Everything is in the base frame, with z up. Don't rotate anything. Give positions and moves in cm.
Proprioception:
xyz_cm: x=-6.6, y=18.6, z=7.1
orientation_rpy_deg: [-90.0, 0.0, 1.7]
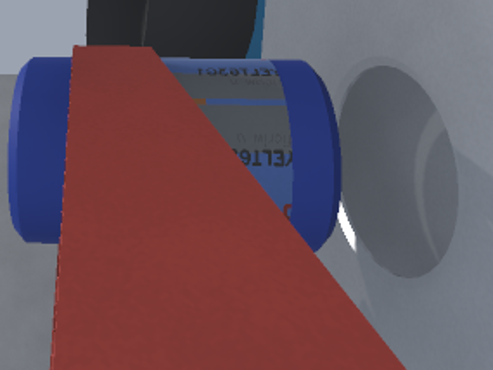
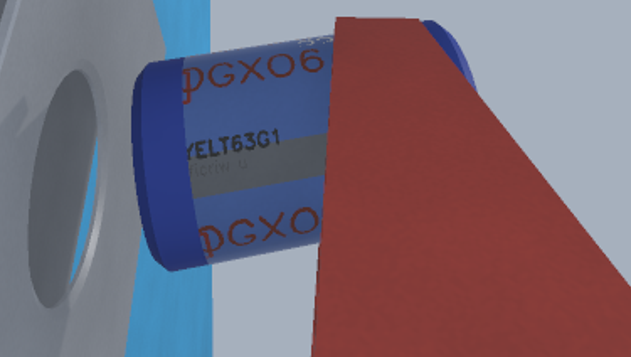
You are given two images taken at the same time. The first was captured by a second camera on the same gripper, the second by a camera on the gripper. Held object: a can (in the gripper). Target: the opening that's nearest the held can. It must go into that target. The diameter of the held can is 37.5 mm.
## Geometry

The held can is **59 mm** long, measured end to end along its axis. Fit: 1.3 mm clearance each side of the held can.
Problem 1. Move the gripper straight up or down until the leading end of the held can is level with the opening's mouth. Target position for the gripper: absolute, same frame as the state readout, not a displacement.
x=-6.6, y=18.6, z=5.9
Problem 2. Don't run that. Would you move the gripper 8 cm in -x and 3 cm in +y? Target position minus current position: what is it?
x=-8.0, y=3.0, z=0.0
